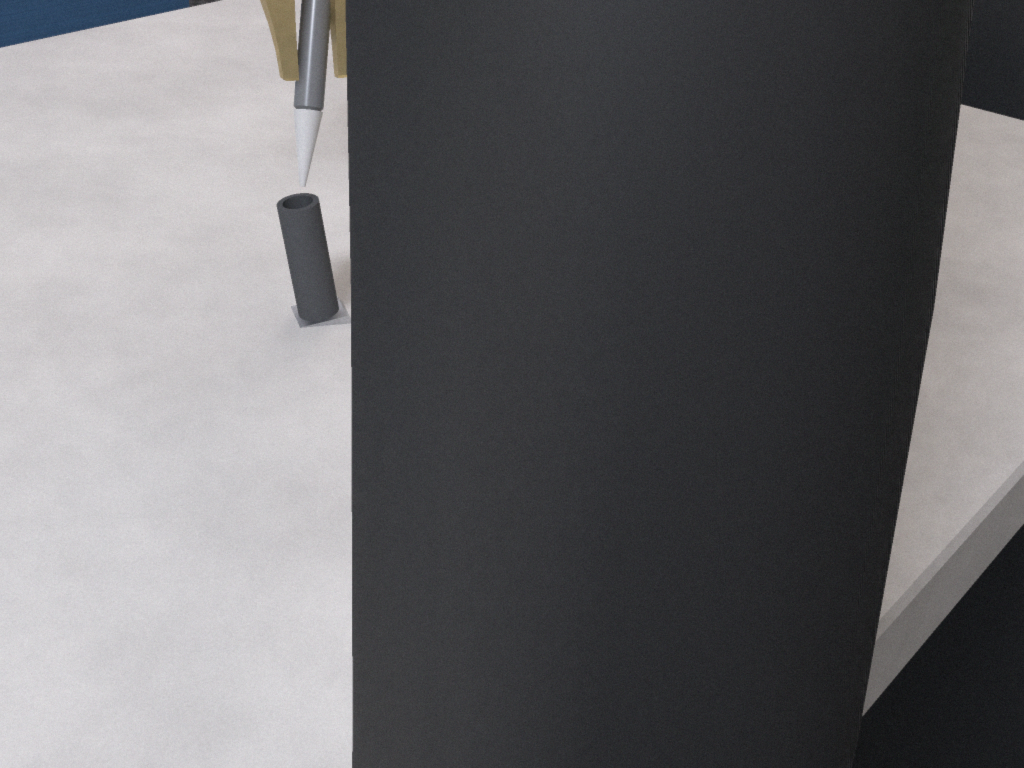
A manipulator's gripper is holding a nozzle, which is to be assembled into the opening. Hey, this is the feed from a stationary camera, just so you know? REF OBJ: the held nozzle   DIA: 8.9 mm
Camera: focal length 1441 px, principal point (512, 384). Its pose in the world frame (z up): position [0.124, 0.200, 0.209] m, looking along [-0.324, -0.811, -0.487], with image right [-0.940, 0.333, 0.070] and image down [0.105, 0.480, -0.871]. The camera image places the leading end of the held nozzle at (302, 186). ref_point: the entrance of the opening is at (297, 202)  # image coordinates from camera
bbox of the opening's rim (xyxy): [282, 195, 313, 209]
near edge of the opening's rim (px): (298, 208)
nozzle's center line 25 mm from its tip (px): (308, 102)
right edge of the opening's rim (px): (313, 199)
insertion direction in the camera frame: [0.10, 0.84, 0.53]
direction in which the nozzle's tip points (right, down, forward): [-0.09, 0.99, 0.08]
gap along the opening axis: 7 mm
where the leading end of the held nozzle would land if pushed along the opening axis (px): (306, 206)
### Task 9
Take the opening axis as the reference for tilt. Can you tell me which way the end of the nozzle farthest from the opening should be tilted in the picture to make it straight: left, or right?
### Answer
Left
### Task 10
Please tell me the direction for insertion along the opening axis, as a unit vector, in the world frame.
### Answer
[-0.17, 0.00, -0.98]
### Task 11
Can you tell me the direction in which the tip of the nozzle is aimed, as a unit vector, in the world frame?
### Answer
[0.16, 0.38, -0.91]
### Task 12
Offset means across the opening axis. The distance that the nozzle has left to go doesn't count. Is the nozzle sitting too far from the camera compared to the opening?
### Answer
No
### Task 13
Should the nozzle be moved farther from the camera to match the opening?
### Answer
Yes
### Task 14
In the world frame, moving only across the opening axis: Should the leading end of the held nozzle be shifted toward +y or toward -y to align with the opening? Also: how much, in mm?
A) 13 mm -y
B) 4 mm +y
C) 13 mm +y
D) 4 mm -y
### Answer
D
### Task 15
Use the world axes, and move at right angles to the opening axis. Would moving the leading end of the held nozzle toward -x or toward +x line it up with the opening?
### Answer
+x
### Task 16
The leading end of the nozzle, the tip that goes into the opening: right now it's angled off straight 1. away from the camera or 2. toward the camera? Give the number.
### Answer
2
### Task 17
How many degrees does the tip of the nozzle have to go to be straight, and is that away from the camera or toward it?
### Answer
26°, away from the camera
